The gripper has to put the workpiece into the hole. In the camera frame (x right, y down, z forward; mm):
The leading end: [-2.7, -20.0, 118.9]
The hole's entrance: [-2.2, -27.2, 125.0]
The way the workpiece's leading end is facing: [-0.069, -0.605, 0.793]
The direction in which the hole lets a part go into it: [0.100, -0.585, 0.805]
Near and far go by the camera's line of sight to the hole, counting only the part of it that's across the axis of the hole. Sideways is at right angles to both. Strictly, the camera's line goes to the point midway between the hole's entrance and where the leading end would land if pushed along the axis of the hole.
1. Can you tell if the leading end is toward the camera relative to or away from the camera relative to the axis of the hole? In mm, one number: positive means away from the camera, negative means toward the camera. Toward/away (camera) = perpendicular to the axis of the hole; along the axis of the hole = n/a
2

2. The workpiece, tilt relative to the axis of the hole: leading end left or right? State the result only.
left

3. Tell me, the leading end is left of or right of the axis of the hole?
right
